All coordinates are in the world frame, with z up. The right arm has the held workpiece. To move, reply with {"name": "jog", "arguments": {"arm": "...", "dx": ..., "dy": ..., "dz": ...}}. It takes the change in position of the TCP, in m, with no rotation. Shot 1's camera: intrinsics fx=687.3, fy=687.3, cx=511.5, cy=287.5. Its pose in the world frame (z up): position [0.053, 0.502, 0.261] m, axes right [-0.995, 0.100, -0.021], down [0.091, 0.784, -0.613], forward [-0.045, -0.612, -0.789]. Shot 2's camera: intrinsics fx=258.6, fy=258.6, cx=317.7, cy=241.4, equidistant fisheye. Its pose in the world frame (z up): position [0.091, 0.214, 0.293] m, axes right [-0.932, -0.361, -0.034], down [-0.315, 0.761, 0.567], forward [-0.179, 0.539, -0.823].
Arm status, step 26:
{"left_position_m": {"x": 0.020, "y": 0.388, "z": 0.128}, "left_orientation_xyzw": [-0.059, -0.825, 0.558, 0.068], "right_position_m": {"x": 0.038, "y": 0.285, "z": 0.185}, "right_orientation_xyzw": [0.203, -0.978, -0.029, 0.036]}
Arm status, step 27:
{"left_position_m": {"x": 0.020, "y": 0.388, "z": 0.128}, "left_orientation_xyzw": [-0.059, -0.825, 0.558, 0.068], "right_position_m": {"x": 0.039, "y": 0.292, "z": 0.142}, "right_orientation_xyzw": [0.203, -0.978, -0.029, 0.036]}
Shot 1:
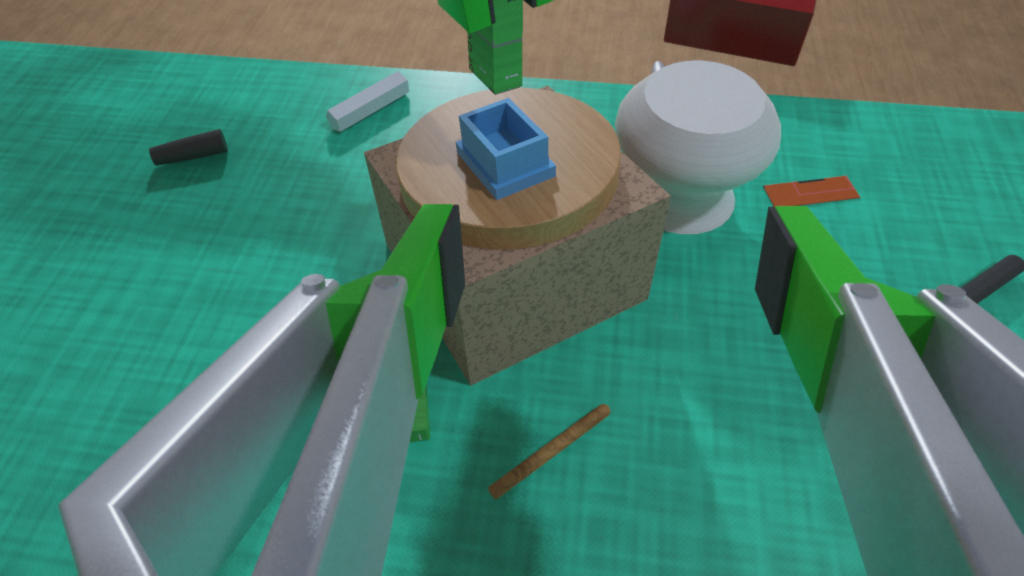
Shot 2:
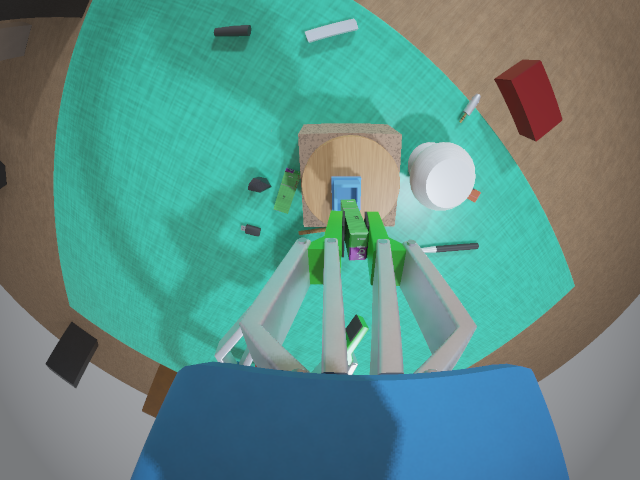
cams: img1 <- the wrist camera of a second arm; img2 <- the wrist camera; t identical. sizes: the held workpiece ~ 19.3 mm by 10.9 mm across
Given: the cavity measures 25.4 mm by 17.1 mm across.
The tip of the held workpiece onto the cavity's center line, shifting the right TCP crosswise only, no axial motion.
{"name": "jog", "arguments": {"arm": "right", "dx": -0.001, "dy": 0.000, "dz": 0.000}}

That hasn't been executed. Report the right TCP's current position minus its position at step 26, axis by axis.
{"x": 0.001, "y": 0.007, "z": -0.043}
